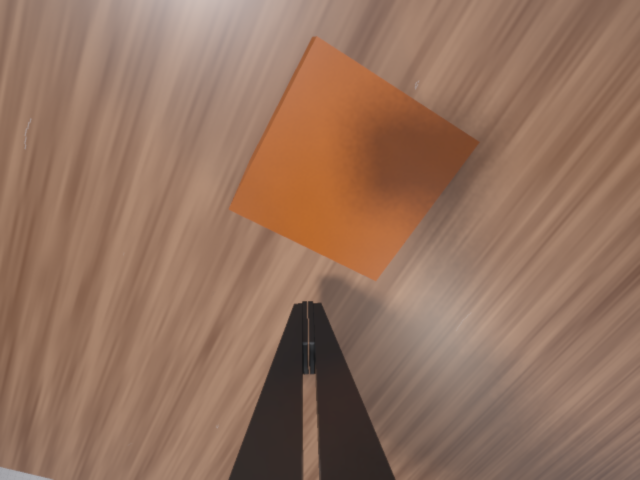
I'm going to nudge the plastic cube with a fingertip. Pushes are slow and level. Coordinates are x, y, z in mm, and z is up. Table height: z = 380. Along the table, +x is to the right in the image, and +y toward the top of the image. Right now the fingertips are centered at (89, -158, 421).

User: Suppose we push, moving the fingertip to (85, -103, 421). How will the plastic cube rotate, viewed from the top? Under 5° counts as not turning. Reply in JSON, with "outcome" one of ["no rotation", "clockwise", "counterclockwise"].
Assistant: {"outcome": "clockwise"}
